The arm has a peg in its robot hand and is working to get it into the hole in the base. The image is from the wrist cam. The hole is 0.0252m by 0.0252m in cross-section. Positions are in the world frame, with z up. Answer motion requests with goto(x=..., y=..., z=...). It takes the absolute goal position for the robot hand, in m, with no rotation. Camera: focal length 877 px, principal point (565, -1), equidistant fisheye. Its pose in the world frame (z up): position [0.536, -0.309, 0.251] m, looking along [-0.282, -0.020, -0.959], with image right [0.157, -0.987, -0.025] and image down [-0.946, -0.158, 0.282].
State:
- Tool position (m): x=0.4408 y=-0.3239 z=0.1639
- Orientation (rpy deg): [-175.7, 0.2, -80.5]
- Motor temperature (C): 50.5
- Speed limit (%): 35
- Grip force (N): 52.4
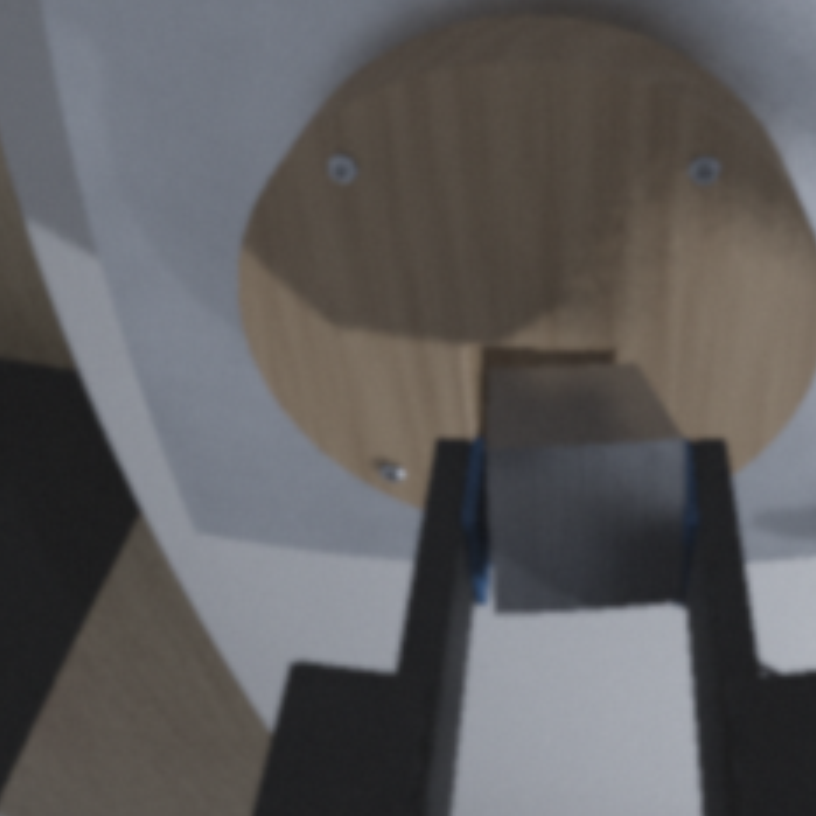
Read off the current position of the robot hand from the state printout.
x=0.4408 y=-0.3239 z=0.1639
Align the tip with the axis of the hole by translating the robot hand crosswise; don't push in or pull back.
goto(x=0.4344, y=-0.3202, z=0.1639)
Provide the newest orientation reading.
[-175.7, 0.2, -80.5]
